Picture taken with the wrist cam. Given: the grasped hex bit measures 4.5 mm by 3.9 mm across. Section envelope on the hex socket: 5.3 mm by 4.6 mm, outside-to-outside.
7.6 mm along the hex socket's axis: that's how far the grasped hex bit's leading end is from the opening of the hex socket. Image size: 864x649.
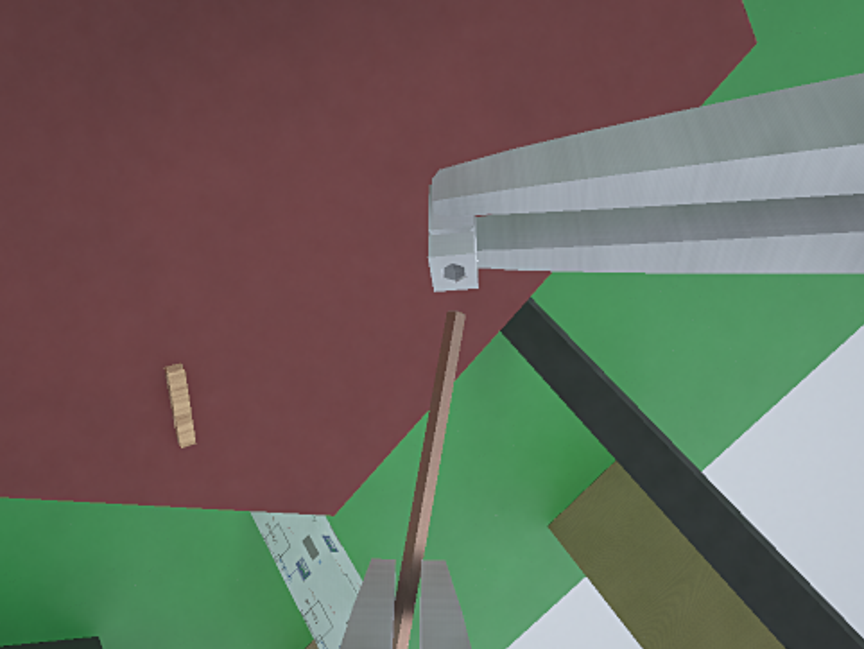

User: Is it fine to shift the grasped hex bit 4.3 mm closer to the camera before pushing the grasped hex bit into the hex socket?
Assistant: No. Swing the grasped hex bit's tail end 10° right and 19° closer to the camera, pivoting on its tip. Turn it 9° counterclockwise, as seen from its tail end. Then make that move, and push it straight in.

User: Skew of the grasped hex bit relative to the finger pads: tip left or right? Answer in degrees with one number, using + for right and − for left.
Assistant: 9

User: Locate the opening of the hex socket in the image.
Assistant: [453, 273]

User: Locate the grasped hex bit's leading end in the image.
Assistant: [456, 314]

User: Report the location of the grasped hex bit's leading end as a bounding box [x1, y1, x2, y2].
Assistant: [446, 310, 465, 318]

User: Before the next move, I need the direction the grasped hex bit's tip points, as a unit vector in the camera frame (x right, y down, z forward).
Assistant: [0.17, -0.96, 0.24]

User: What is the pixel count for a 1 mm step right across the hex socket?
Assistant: 4.8

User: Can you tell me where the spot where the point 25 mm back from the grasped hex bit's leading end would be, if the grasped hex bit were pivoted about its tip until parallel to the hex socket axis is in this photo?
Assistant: [457, 415]
